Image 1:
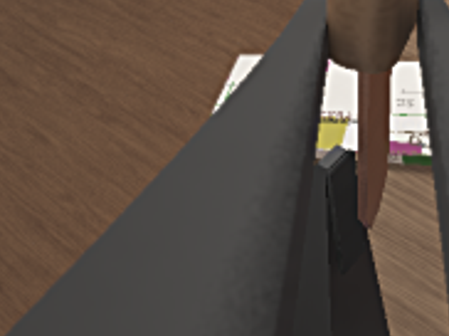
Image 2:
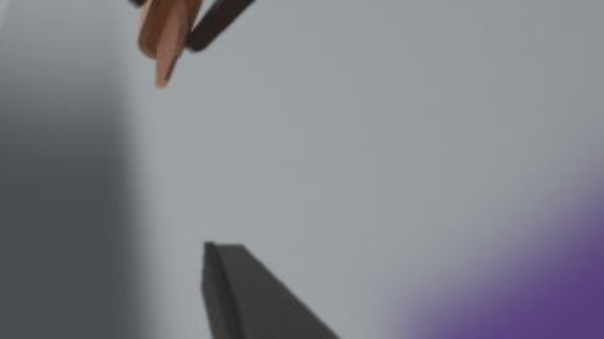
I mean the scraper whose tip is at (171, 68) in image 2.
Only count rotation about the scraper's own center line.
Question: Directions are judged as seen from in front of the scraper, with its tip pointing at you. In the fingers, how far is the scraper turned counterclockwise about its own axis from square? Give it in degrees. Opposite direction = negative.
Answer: 19

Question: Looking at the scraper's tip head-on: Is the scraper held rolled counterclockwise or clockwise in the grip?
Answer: counterclockwise

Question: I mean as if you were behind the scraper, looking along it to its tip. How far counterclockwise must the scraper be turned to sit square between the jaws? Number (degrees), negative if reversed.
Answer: 19

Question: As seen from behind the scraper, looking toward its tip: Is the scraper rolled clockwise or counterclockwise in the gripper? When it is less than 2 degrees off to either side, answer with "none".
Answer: clockwise
